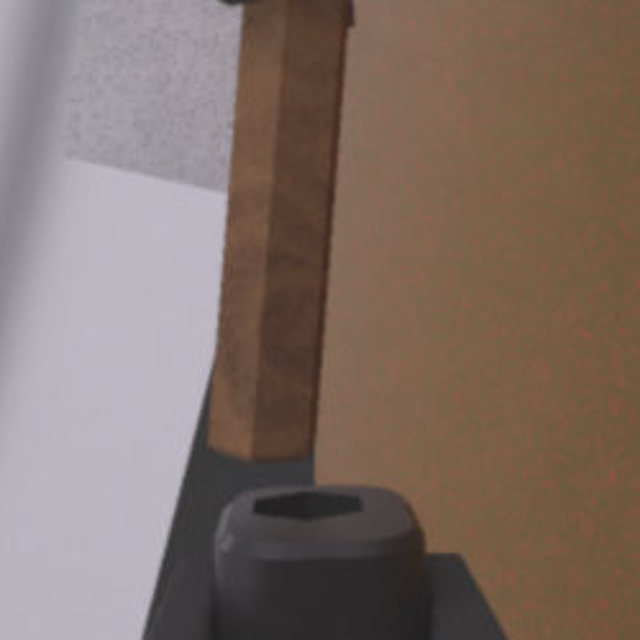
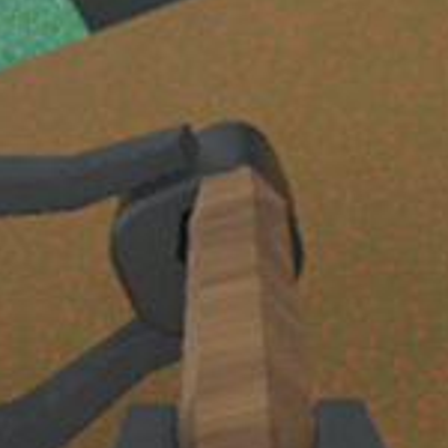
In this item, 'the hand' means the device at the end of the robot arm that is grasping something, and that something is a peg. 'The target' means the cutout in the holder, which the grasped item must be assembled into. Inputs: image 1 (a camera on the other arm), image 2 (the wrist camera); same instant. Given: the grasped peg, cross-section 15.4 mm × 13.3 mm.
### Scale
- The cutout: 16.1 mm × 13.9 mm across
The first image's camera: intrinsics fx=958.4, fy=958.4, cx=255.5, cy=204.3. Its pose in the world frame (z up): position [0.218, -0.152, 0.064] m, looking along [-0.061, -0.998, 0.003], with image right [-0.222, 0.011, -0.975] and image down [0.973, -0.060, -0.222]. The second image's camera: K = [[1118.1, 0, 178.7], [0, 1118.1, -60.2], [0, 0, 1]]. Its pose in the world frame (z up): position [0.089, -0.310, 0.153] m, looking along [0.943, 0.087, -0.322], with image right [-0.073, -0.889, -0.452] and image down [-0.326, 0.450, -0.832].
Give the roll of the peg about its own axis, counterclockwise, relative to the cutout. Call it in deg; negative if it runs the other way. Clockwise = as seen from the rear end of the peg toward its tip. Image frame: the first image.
-9
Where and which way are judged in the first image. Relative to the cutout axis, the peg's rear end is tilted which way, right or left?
Right
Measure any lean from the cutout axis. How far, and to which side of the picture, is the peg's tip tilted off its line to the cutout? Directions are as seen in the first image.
7° to the left
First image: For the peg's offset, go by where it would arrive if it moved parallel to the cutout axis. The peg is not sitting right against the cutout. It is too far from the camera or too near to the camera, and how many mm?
Too far from the camera, by 5.7 mm.
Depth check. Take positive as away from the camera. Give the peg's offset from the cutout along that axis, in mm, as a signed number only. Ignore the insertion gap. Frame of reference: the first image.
+5.7
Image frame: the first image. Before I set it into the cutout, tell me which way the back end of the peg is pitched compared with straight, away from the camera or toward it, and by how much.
Toward the camera by 3°
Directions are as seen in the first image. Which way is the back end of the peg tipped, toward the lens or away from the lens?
Toward the lens
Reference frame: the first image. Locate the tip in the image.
[262, 451]
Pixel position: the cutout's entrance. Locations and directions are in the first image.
[307, 504]
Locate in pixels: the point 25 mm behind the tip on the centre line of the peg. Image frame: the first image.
[276, 266]
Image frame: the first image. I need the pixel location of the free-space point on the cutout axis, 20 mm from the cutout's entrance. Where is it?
[301, 348]
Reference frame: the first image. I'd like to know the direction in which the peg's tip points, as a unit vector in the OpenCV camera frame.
[-0.08, 1.00, -0.02]
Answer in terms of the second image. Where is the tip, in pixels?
[237, 207]
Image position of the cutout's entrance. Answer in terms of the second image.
[220, 240]
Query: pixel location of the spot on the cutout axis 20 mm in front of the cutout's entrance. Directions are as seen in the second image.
[220, 288]
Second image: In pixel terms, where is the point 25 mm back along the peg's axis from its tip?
[240, 290]
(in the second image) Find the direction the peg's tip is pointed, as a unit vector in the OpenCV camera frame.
[0.03, -0.22, 0.97]
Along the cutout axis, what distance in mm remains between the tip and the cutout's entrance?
5.9 mm
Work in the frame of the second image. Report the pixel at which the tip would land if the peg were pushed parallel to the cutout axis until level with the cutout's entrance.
[236, 195]
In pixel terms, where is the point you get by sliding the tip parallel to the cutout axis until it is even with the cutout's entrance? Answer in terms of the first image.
[263, 496]
